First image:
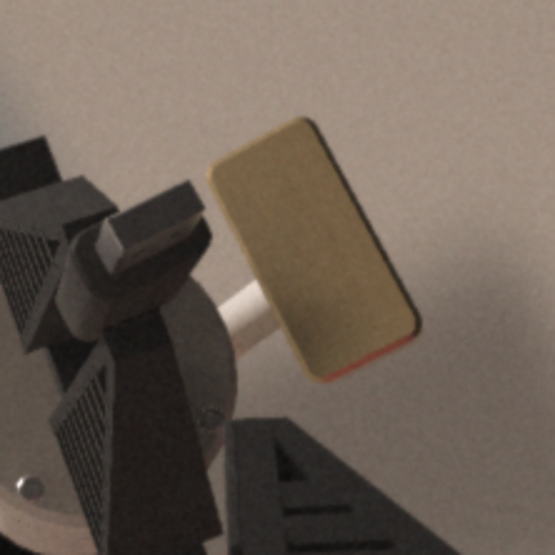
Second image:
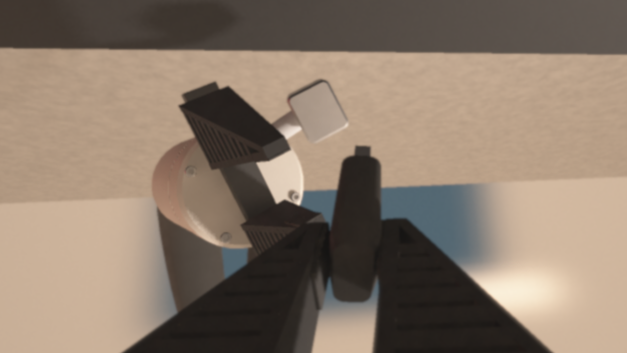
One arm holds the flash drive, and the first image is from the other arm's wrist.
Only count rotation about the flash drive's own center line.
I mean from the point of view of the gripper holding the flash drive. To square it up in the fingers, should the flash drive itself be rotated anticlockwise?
yes
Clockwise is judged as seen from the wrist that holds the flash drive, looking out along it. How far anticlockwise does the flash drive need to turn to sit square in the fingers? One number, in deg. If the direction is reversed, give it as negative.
8
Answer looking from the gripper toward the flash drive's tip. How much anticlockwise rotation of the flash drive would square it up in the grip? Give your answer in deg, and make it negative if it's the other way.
8
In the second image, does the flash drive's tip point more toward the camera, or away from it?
away
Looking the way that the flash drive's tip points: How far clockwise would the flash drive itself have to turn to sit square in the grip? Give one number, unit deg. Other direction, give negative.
-8
